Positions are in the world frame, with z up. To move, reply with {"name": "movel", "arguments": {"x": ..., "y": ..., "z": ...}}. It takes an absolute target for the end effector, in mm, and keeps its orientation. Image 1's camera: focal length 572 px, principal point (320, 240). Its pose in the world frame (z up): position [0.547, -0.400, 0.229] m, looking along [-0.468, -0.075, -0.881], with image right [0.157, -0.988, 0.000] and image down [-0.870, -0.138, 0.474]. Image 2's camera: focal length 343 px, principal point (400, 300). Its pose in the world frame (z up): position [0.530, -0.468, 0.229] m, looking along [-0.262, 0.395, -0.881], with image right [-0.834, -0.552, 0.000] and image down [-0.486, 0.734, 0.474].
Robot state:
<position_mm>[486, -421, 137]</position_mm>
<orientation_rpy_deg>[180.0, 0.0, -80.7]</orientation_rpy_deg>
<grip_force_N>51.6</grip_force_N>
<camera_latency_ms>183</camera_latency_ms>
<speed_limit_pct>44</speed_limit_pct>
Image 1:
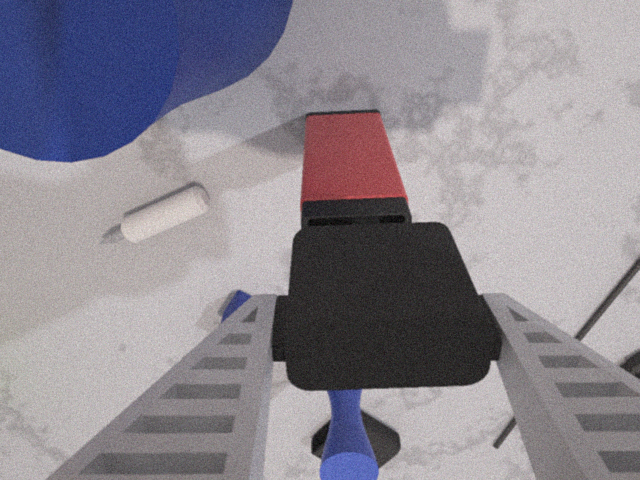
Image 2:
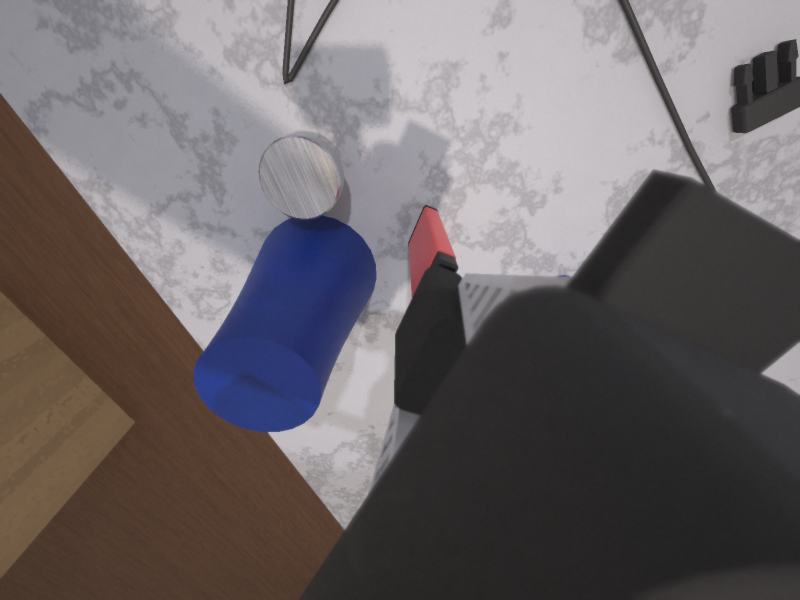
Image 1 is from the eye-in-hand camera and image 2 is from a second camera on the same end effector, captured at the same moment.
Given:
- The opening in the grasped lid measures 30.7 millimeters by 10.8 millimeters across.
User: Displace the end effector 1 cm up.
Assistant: {"name": "movel", "arguments": {"x": 486, "y": -421, "z": 147}}
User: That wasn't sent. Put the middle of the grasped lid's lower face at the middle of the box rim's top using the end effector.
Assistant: {"name": "movel", "arguments": {"x": 479, "y": -420, "z": 113}}
